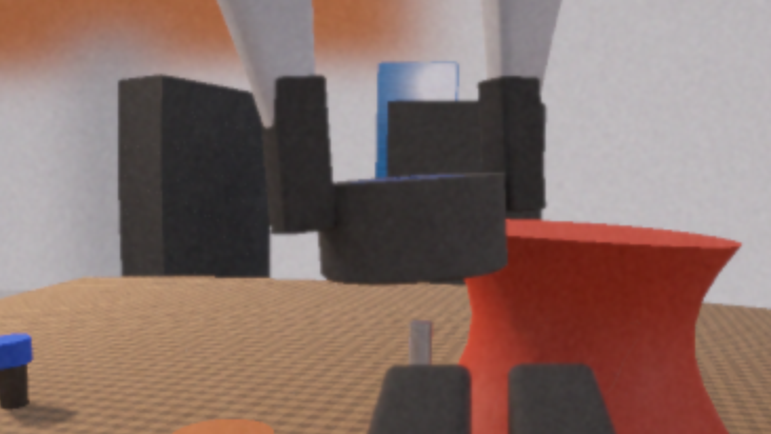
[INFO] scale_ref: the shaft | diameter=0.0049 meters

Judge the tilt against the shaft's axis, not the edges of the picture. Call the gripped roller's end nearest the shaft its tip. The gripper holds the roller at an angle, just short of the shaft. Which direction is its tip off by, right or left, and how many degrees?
Right, 4 degrees

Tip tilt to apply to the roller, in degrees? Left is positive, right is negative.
+4°

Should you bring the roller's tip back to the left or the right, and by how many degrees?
The left, 4°

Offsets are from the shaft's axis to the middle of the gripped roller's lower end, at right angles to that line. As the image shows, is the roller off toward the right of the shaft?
No

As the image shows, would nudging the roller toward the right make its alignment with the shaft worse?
No

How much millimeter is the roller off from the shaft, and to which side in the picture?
2 mm to the left
